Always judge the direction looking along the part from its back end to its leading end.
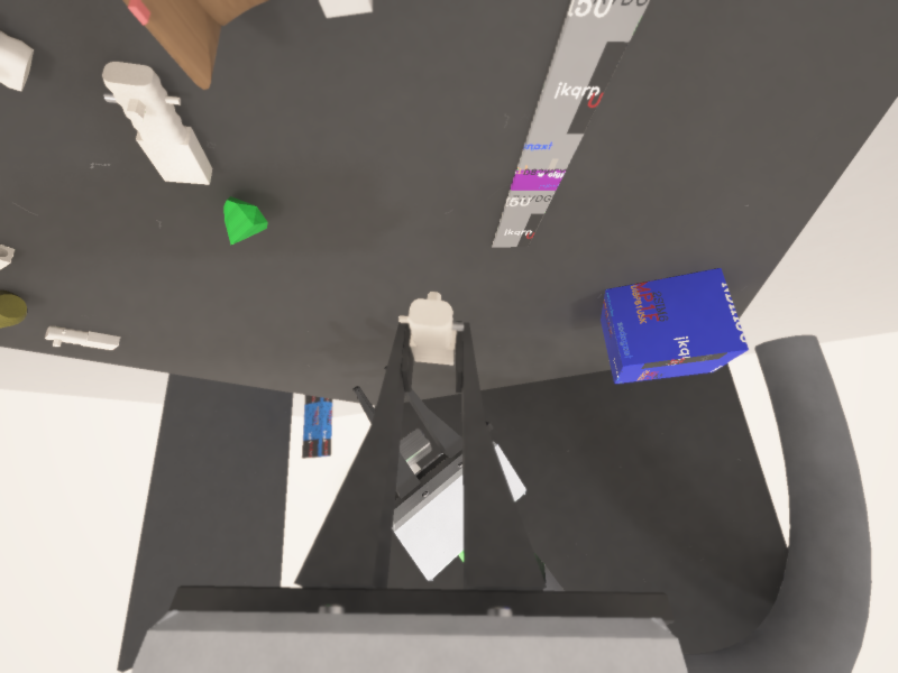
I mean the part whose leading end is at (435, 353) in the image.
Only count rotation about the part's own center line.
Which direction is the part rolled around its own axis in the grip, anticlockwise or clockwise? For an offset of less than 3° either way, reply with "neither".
Clockwise
